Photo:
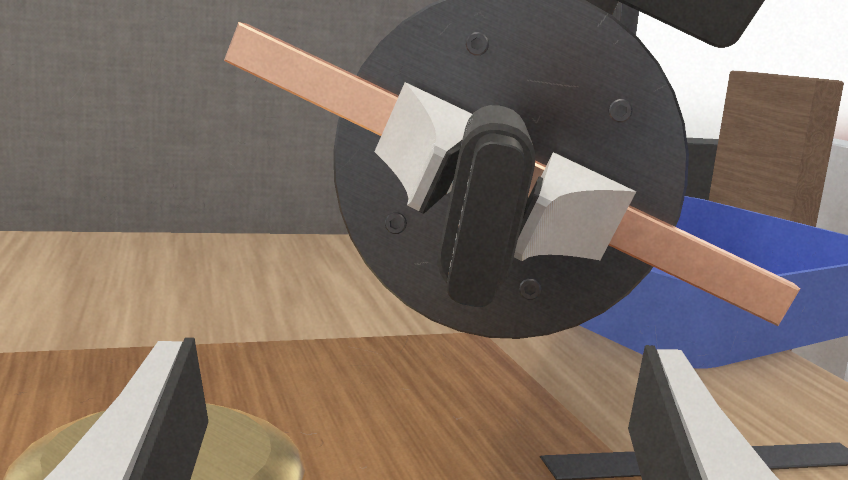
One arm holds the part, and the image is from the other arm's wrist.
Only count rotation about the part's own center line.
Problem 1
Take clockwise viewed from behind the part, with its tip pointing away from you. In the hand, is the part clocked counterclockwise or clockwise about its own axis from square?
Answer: clockwise
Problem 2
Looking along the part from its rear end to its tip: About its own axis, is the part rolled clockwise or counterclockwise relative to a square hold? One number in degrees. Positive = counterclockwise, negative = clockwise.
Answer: -13
